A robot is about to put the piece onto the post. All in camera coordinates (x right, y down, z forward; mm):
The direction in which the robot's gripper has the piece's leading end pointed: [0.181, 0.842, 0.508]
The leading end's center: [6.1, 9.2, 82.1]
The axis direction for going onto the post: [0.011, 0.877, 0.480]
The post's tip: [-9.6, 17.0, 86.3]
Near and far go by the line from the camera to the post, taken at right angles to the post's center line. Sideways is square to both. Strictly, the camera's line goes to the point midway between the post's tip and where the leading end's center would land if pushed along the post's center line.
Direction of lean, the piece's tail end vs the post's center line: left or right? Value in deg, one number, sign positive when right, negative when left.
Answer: -10

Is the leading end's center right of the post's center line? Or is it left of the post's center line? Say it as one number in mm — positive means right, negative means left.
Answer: 15.8

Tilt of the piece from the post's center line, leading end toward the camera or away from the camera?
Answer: away
